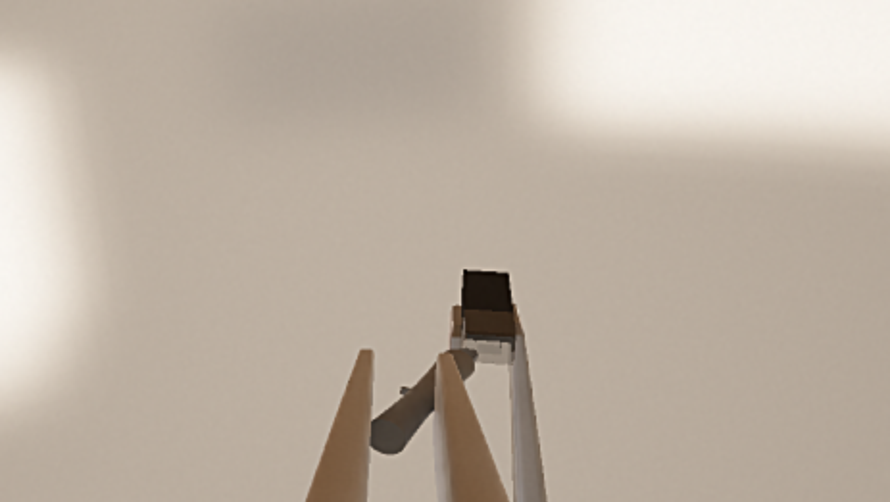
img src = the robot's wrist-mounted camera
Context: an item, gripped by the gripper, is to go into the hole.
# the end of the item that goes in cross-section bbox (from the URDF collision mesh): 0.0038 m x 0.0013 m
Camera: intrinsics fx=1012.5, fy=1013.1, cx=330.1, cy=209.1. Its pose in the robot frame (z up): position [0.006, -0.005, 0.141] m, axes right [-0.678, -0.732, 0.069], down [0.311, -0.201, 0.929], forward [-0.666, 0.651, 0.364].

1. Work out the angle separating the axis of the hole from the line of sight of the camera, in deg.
30°
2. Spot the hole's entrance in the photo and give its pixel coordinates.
[489, 349]
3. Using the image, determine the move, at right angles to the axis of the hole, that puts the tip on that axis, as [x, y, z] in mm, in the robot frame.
[-1.9, -2.5, 0.4]
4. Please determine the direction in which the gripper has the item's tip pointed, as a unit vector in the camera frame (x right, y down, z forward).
[0.43, -0.19, 0.88]
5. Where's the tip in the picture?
[470, 350]
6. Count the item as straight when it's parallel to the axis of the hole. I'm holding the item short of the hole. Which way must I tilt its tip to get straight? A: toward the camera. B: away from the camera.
A
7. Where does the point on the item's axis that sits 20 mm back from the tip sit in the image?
[429, 391]
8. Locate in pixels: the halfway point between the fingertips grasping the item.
[403, 392]
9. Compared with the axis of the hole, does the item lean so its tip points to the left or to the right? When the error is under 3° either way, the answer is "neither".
Right
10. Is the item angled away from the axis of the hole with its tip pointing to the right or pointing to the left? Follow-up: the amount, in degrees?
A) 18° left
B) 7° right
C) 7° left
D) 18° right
D
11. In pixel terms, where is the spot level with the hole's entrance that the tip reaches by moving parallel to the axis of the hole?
[470, 347]
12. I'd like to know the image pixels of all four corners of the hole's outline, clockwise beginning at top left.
[477, 343], [502, 345], [501, 354], [476, 352]
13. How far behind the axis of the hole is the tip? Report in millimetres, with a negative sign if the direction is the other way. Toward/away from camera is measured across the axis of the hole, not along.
0
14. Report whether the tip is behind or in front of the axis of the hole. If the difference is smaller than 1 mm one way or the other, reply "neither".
neither
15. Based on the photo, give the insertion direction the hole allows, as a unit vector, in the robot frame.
[-0.80, 0.60, -0.01]
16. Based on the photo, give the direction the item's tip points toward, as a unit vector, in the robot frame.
[-0.94, 0.30, 0.18]
